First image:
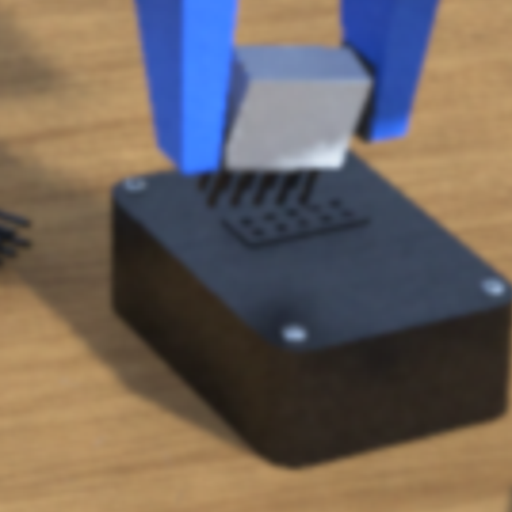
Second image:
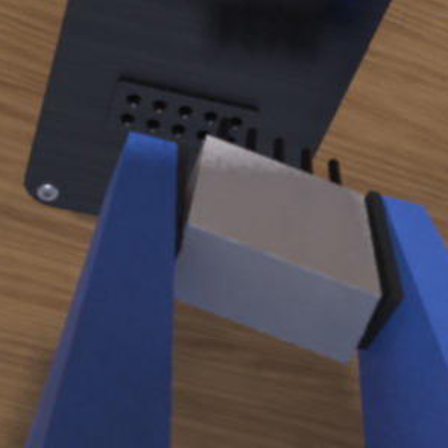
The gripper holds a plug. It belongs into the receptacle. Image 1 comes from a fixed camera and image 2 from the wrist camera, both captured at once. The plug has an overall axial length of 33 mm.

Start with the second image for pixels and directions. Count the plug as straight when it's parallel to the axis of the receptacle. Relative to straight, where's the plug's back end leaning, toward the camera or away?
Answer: It's leaning toward the camera.
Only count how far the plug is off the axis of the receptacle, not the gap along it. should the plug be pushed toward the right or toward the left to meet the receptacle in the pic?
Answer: toward the left
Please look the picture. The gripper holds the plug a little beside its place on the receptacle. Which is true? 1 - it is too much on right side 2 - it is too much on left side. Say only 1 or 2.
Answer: 1
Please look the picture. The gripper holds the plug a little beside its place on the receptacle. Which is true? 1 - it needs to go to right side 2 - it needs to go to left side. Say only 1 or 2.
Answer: 2
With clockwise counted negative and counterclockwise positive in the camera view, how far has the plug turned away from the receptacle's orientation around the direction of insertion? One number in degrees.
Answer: -3°
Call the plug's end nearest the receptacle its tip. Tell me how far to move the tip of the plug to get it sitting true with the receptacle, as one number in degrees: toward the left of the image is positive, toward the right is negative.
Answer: 5°
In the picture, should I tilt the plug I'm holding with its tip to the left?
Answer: Yes
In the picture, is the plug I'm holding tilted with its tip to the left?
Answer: No
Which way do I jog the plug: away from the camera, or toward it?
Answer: away
